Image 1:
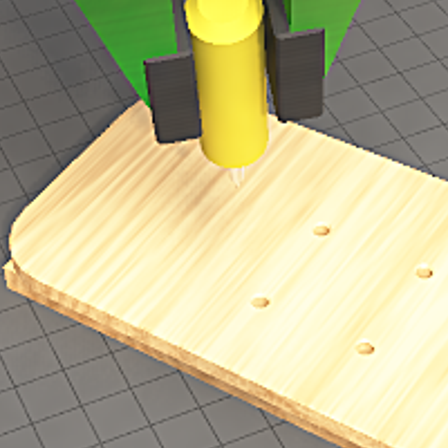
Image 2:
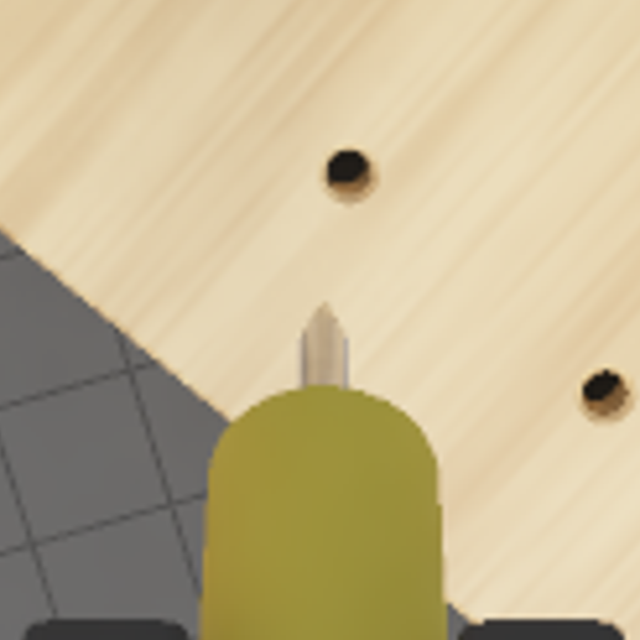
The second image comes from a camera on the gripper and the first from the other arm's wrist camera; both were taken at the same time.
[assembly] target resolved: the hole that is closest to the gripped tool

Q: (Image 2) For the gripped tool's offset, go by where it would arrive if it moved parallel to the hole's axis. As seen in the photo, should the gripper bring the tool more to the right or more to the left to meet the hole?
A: It should bring it more to the right.
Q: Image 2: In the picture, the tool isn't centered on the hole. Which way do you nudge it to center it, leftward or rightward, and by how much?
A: Rightward, 3.4 mm
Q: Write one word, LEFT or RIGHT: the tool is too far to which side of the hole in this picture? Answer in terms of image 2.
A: LEFT
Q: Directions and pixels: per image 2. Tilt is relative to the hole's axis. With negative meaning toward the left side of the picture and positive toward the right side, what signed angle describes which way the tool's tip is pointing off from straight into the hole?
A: +3°
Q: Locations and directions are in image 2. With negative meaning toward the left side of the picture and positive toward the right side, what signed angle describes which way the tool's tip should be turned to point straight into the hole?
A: -3°
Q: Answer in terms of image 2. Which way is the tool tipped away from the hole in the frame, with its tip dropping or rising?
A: rising
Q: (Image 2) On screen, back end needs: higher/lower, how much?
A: Higher, 19°
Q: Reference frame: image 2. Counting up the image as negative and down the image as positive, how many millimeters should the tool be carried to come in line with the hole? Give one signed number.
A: -1.2 mm
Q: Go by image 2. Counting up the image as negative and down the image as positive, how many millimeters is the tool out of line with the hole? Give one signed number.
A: +1.2 mm
